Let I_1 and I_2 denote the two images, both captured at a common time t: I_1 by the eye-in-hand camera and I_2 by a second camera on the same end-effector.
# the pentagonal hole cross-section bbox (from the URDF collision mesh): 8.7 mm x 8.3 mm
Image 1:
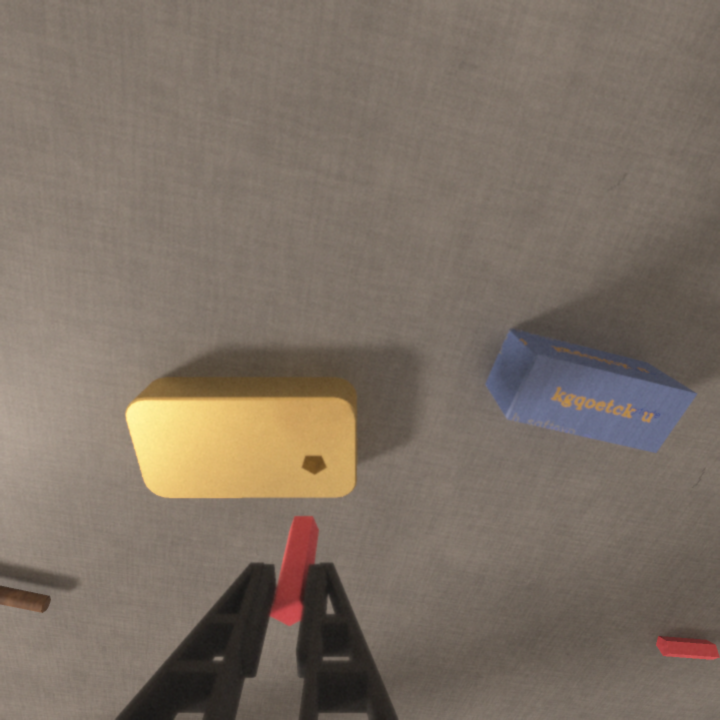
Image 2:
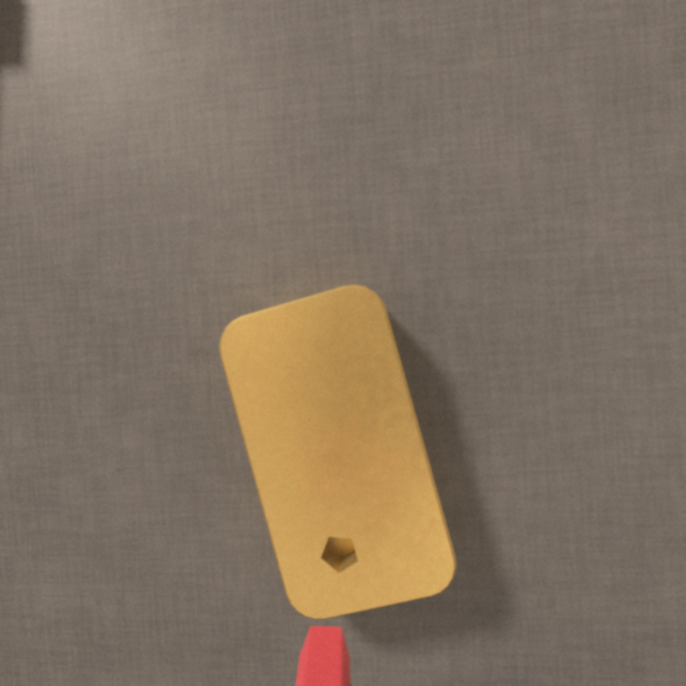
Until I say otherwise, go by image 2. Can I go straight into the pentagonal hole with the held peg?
No. Swing the held peg's rear end 5° to the left and 2° further from the camera, pivoting on its tip. Then slide it straight in.
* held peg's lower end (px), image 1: (304, 526)
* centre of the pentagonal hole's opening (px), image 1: (314, 464)
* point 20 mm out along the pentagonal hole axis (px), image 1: (306, 509)
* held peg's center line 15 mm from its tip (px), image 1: (295, 571)
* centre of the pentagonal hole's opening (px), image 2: (339, 553)
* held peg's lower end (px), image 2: (325, 647)
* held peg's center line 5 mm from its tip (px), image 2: (323, 674)
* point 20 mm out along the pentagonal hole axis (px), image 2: (328, 618)
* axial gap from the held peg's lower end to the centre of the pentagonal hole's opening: 26 mm
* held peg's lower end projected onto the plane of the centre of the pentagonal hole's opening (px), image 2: (340, 553)
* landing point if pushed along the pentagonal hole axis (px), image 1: (314, 463)
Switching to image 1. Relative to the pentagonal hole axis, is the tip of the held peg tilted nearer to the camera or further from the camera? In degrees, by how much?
5° further
